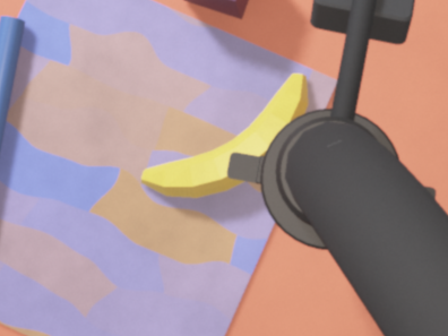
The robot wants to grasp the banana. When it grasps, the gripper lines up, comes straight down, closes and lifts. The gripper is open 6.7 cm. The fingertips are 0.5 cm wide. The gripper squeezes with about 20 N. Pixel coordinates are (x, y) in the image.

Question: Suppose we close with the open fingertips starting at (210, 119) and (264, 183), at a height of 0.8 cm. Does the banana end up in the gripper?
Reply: Yes.
